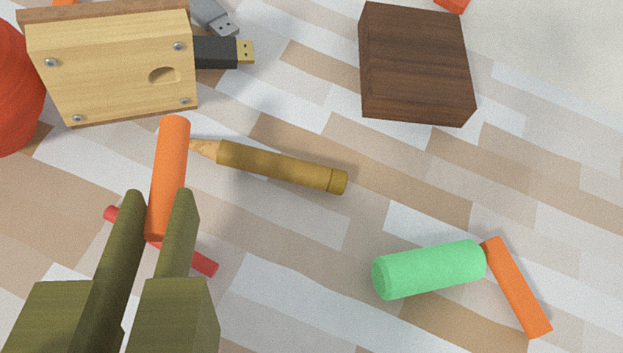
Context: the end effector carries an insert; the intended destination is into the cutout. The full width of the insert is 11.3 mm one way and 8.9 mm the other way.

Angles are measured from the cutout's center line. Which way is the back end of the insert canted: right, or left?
It's canted left.
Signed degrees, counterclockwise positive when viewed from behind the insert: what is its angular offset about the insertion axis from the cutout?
+11
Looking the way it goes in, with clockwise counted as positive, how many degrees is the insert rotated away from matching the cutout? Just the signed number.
-11
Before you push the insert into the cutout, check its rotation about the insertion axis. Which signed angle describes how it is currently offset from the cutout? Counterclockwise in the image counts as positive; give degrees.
+11°
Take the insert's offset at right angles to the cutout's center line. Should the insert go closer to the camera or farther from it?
Farther
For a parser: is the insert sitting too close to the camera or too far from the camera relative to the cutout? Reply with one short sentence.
It is too close to the camera.
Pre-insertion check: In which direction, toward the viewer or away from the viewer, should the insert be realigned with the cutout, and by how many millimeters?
Away from the viewer, 3.4 mm
